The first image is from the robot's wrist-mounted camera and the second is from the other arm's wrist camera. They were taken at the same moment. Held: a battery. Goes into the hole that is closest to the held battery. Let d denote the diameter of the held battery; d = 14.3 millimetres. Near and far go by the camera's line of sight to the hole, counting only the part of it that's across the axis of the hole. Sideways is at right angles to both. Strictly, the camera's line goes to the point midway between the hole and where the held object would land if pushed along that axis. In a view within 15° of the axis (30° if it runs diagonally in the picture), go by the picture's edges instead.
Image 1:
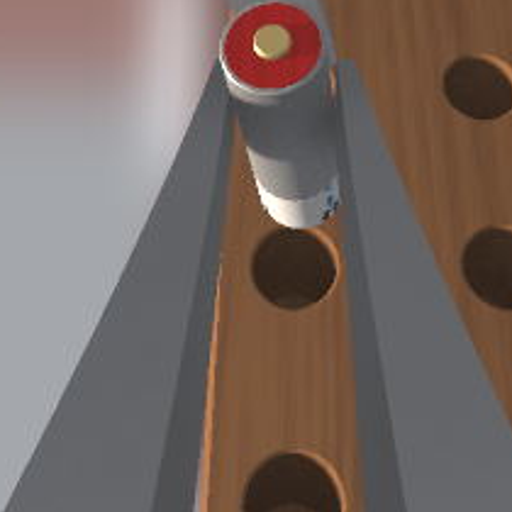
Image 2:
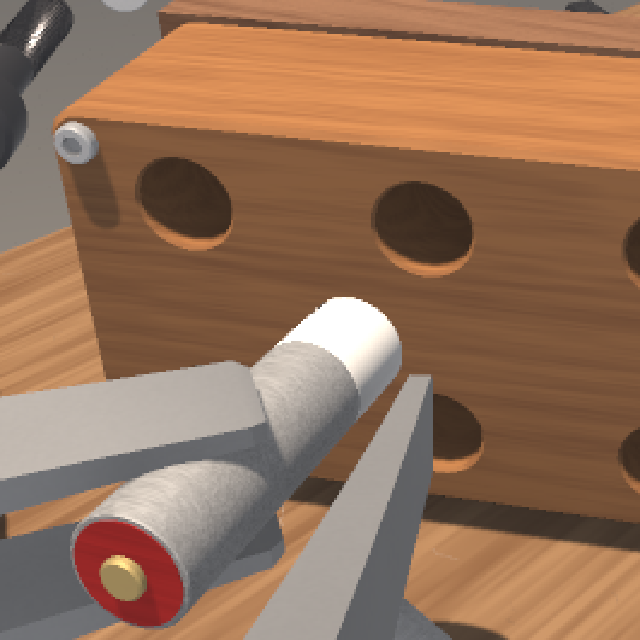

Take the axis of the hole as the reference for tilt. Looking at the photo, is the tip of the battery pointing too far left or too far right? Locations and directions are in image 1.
It's pointing too far right.
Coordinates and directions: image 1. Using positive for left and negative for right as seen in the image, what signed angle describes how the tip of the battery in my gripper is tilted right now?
-5.4°
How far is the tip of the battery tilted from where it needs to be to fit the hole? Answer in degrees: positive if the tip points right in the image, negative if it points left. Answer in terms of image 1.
+5.4°
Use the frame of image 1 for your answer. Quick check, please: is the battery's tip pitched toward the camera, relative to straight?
No
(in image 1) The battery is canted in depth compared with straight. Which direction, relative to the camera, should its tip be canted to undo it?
Toward the camera
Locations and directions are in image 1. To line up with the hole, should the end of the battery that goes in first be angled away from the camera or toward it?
toward
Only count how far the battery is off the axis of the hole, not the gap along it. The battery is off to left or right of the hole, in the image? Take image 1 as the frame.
Right
